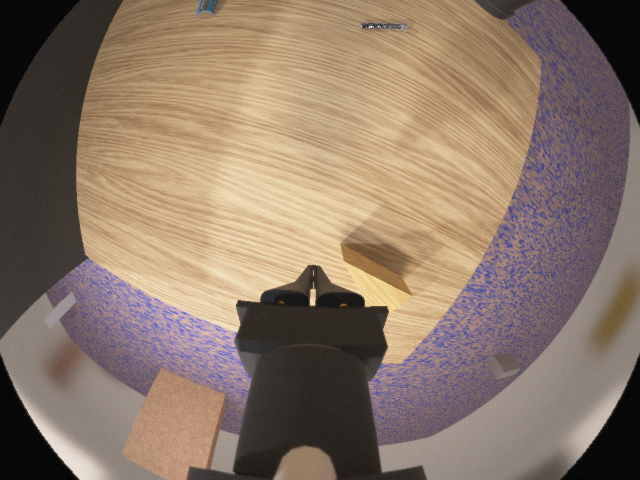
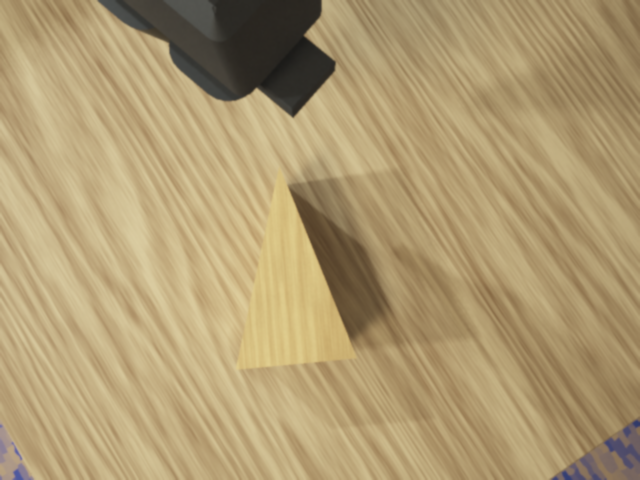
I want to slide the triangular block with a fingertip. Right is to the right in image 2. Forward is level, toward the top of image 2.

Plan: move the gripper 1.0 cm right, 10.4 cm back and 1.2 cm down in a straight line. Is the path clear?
Yes
